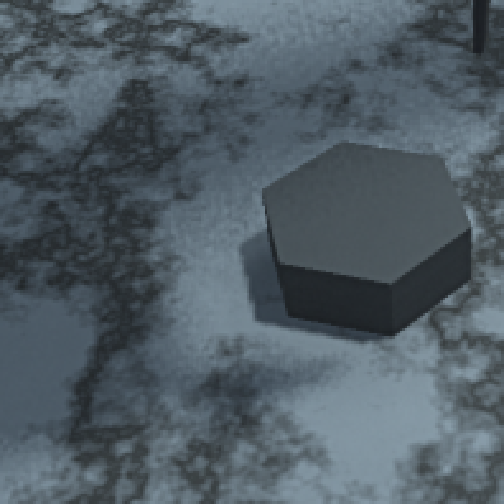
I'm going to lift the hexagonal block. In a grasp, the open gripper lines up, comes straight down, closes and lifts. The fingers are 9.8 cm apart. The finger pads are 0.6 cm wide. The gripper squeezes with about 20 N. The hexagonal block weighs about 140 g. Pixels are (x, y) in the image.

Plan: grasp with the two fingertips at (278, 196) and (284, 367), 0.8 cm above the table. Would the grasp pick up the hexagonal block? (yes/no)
no
